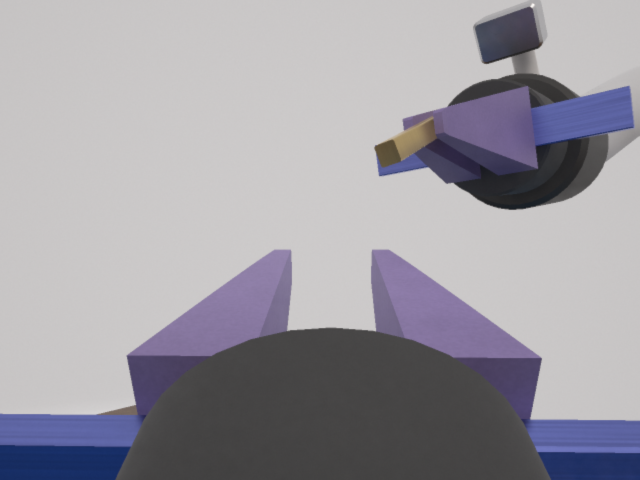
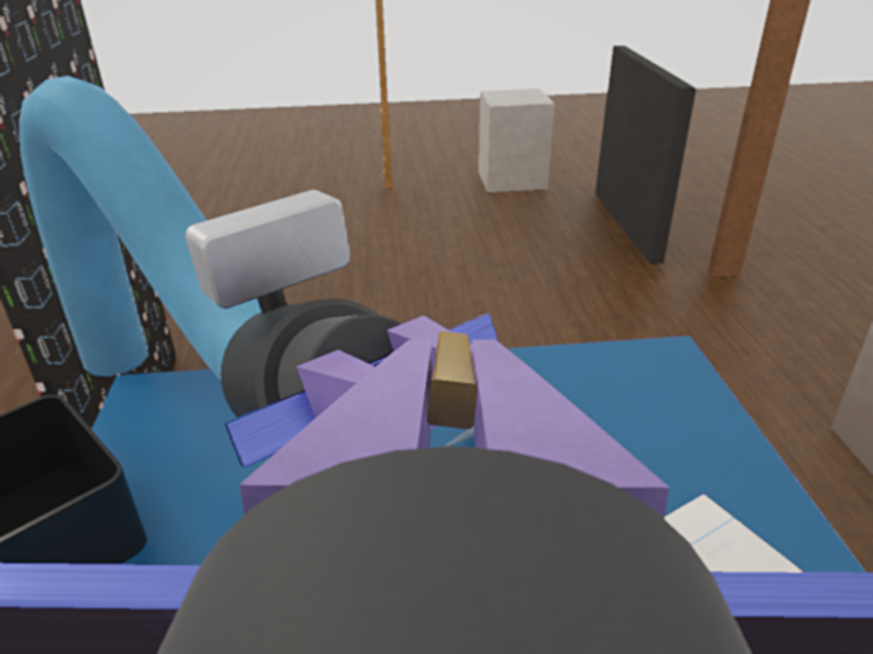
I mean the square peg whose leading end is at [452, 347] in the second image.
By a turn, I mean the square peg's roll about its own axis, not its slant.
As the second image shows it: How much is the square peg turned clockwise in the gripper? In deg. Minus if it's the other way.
+7
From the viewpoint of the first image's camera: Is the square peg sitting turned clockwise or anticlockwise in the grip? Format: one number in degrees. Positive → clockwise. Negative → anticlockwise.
-7
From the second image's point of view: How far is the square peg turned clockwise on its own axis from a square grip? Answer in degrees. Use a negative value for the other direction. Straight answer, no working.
+7
